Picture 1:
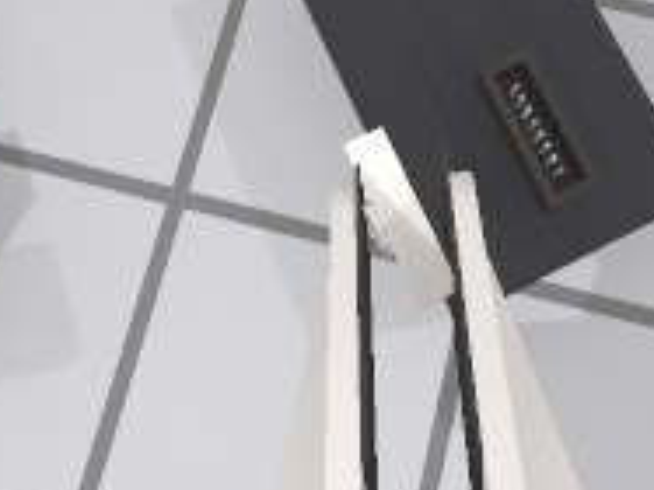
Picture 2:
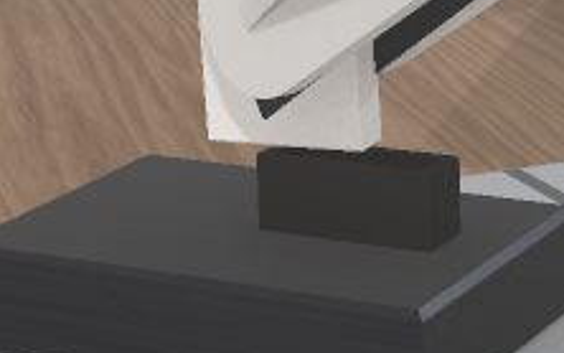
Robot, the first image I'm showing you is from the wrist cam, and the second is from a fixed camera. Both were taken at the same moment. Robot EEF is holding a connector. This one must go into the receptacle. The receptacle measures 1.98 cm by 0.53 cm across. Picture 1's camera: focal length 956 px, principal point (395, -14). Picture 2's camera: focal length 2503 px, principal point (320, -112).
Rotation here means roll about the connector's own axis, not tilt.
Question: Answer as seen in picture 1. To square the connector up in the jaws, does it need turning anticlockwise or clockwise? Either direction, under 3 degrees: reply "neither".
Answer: Clockwise
